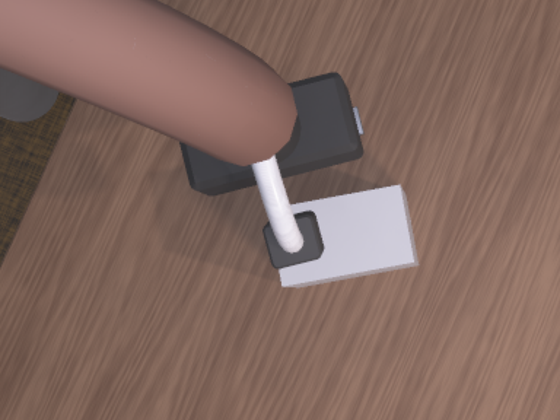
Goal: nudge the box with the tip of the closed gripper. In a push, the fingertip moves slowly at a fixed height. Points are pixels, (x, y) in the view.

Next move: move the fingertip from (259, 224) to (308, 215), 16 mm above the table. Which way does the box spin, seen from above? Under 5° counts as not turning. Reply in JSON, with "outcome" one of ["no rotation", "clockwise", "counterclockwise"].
{"outcome": "clockwise"}

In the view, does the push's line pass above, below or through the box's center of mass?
Above it

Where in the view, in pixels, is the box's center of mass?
(347, 238)
